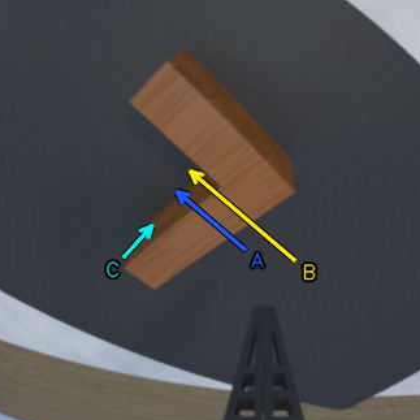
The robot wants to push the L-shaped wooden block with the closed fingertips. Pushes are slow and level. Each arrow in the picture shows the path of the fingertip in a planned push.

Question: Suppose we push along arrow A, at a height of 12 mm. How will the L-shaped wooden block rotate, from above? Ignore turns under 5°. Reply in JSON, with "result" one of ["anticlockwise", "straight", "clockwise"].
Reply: {"result": "clockwise"}
